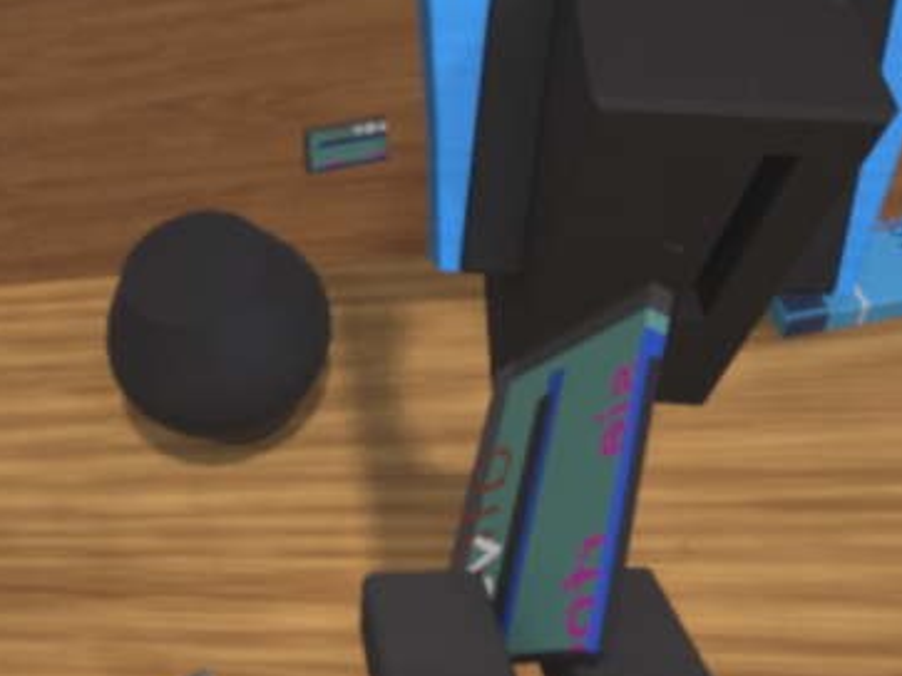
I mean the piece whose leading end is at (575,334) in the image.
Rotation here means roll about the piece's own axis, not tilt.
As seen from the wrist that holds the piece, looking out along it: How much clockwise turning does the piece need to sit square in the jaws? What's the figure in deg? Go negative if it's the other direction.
-19
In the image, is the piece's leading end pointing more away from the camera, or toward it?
Away
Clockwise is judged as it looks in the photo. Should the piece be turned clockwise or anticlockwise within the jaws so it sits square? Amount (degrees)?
19° anticlockwise
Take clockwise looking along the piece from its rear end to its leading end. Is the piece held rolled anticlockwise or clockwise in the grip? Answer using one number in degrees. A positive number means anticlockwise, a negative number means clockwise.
-19
